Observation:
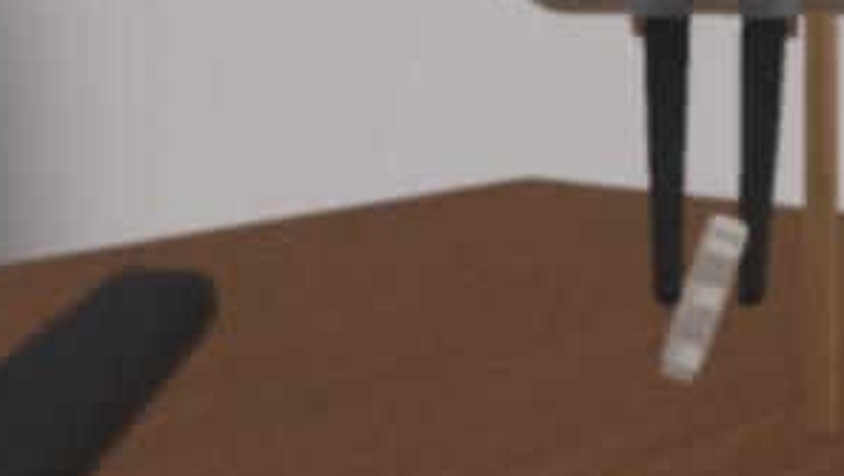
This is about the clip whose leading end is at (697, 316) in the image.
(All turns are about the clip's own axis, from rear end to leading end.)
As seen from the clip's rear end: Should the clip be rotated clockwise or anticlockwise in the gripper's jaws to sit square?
Clockwise
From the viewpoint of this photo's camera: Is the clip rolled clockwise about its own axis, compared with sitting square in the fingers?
Yes
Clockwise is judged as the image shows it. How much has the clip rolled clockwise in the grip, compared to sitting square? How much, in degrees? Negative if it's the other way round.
20
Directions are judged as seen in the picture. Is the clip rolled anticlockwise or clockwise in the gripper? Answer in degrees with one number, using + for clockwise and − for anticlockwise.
20
